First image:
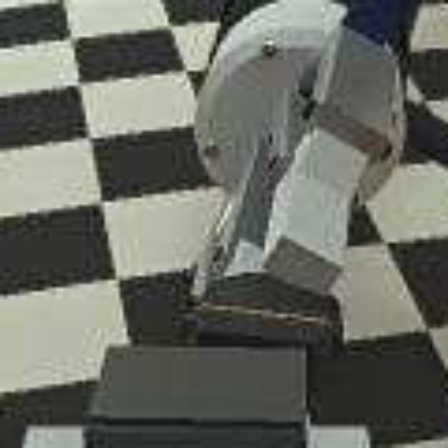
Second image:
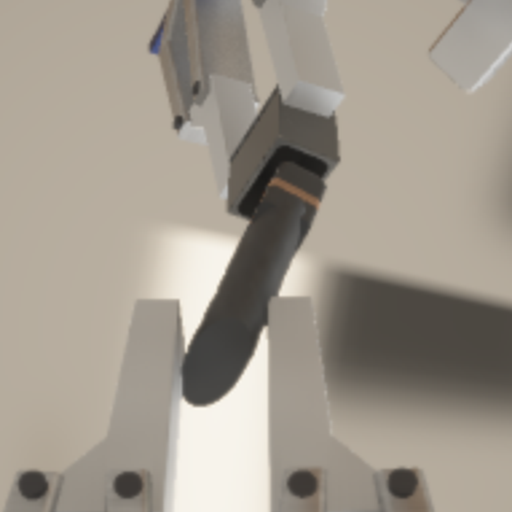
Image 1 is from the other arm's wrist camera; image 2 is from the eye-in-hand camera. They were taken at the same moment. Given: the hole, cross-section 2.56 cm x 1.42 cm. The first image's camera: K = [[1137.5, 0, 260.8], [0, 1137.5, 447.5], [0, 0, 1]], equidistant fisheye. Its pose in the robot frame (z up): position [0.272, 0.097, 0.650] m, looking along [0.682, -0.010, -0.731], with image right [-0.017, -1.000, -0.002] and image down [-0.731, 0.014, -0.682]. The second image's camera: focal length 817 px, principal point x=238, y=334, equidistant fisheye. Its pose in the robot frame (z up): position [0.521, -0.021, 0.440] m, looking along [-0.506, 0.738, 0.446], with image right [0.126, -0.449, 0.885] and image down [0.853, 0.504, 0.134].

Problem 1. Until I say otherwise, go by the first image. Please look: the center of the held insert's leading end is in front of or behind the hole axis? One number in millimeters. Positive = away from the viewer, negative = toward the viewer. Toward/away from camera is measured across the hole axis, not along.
+1
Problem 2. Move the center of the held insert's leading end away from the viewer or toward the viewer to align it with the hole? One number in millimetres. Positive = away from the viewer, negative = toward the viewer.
-1
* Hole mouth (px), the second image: x=281, y=188
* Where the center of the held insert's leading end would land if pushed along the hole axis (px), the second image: x=288, y=168
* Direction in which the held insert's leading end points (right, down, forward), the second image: [0.28, -0.64, 0.71]
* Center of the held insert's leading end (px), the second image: x=289, y=199
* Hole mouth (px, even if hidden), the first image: x=207, y=395
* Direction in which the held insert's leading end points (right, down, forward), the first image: [-0.06, 0.31, -0.95]
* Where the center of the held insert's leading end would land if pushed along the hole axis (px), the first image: x=252, y=405
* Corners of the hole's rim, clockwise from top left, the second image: x=280, y=142, x=332, y=164, x=282, y=230, x=233, y=212
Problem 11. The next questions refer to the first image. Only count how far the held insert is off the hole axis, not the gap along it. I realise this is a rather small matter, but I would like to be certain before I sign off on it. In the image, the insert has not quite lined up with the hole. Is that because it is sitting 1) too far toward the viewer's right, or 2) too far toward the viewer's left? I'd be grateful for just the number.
1
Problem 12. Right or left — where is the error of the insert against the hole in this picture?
Right
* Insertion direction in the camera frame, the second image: [0.03, -0.78, 0.62]
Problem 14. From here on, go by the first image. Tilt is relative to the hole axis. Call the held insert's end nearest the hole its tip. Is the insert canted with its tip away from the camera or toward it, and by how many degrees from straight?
Tip toward the camera, 17°
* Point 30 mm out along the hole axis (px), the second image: x=281, y=278
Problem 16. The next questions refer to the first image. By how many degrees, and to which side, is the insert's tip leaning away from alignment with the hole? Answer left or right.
3 degrees, left
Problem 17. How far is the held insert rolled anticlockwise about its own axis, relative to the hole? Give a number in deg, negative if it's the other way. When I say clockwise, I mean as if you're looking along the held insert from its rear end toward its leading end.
+5
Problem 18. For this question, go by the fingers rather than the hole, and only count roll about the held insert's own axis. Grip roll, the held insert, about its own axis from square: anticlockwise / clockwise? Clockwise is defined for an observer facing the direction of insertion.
Clockwise
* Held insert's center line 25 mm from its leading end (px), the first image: x=264, y=332
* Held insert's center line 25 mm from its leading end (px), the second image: x=260, y=261
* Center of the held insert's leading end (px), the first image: x=255, y=365
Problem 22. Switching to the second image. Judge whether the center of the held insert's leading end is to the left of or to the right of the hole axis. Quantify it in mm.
2 mm right
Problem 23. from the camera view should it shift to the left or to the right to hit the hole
to the left
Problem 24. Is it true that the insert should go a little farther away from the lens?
Yes
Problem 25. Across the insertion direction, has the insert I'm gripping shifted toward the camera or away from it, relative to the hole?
It has shifted toward the camera.
